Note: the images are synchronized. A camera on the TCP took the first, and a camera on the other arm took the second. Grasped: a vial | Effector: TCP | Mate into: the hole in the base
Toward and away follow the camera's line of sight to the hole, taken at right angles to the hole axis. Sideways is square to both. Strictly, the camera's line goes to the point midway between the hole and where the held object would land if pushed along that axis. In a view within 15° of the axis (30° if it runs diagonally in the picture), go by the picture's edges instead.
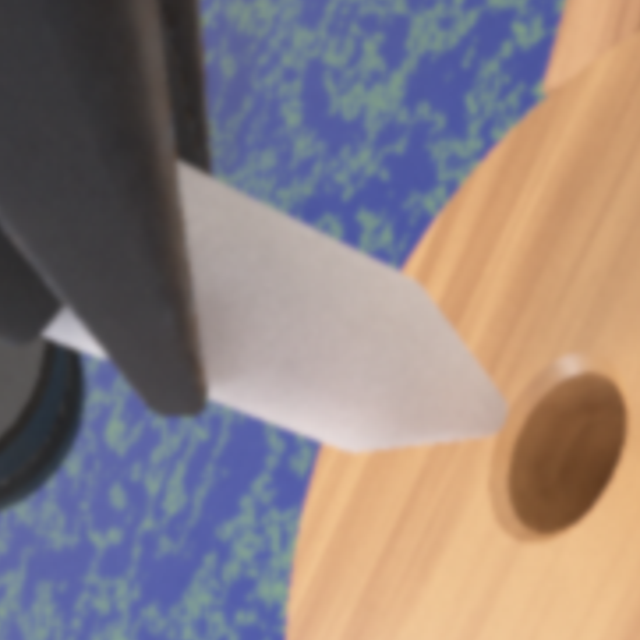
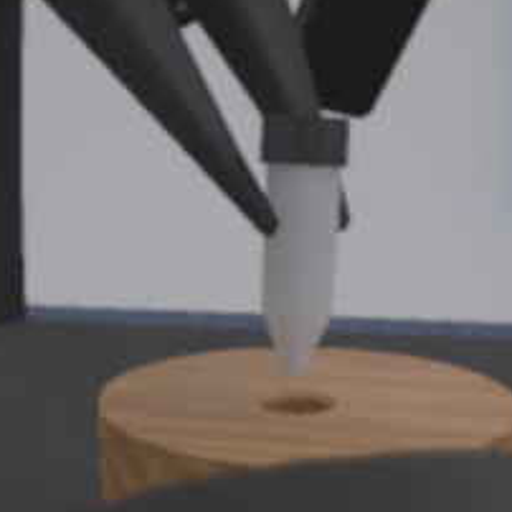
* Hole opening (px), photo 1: [555, 447]
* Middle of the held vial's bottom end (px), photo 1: [493, 416]
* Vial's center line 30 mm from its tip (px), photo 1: [268, 317]
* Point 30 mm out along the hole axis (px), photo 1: [343, 345]
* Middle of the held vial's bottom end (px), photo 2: [293, 373]
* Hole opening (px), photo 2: [295, 401]
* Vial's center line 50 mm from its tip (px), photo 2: [303, 176]
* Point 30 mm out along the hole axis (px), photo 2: [297, 287]
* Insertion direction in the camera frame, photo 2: [-0.01, 0.98, 0.21]
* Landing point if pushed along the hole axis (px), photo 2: [293, 403]
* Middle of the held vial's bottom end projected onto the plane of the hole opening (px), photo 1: [544, 441]
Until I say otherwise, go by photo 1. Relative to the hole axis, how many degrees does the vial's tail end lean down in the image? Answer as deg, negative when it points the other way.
1.6
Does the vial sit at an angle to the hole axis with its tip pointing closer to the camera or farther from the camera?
Farther
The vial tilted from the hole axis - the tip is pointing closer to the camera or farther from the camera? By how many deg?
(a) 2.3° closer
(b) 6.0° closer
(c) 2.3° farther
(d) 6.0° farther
c
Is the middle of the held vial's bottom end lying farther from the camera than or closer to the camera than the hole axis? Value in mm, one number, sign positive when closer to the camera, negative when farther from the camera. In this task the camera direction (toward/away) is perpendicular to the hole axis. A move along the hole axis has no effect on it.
-2
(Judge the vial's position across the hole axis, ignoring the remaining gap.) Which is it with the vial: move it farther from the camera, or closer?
Move it closer to the camera, 2 mm.
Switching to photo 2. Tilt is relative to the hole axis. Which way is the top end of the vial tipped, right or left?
It's tipped right.
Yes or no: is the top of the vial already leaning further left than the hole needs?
no
